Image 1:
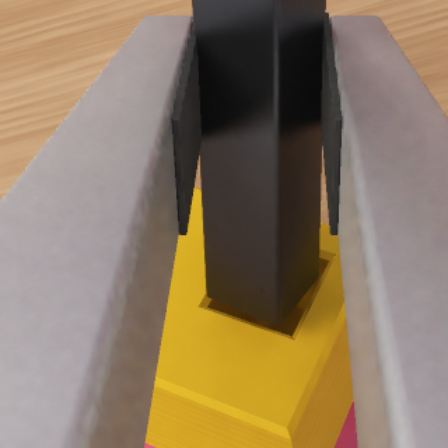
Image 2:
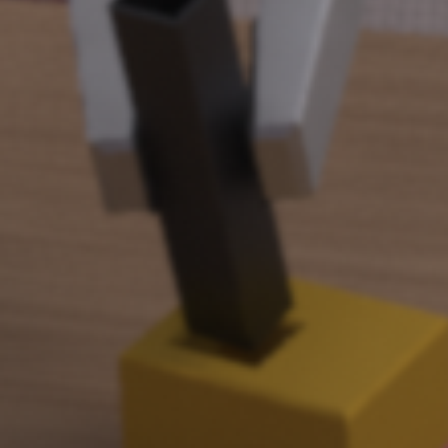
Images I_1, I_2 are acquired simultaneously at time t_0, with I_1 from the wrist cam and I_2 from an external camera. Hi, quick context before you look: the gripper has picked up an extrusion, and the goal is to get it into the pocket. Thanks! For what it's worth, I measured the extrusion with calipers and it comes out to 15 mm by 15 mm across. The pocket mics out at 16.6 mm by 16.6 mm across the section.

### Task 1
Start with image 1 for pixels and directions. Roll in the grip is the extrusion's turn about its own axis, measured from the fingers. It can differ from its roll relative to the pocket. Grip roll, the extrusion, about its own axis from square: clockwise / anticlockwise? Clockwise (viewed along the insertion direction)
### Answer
clockwise
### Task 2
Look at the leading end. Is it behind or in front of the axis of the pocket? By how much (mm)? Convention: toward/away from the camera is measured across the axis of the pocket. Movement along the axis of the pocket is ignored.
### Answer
2.3 mm in front
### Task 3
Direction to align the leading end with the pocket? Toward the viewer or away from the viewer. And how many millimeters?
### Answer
2.3 mm away
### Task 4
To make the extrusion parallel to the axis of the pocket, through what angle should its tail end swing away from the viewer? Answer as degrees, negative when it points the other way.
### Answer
-11.7
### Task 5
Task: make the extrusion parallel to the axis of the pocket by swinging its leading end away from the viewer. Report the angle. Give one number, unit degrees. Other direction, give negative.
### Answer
11.7
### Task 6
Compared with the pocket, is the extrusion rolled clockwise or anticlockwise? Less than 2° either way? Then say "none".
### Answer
clockwise
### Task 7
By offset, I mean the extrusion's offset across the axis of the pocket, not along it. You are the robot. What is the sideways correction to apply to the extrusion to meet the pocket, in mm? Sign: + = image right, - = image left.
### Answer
+1.0 mm
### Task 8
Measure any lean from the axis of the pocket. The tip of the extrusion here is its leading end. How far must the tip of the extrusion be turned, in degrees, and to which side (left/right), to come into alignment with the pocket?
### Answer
9.0 degrees, right
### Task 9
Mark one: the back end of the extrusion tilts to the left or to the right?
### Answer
right
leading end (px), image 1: [263, 284]
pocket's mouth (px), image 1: [268, 280]
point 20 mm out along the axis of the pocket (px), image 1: [252, 206]
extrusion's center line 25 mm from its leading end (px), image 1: [262, 164]
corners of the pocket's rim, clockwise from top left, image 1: [247, 232], [328, 257], [291, 333], [206, 303]
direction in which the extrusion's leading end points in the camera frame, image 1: [0.00, 0.90, 0.44]
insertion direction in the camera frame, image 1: [0.12, 0.77, 0.63]
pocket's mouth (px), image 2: [236, 333]
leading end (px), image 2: [239, 316]
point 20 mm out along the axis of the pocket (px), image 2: [232, 239]
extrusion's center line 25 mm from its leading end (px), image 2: [216, 216]
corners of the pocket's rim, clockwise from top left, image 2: [172, 342], [218, 303], [299, 325], [254, 365]
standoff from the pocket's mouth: 2.2 mm
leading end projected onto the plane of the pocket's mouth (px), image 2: [240, 327]
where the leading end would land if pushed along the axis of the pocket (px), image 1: [265, 292]
